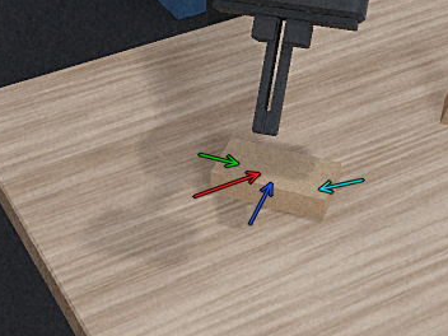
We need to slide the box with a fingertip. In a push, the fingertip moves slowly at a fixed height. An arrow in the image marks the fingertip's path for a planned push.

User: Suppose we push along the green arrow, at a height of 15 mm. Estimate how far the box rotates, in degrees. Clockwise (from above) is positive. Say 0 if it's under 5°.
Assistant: 0
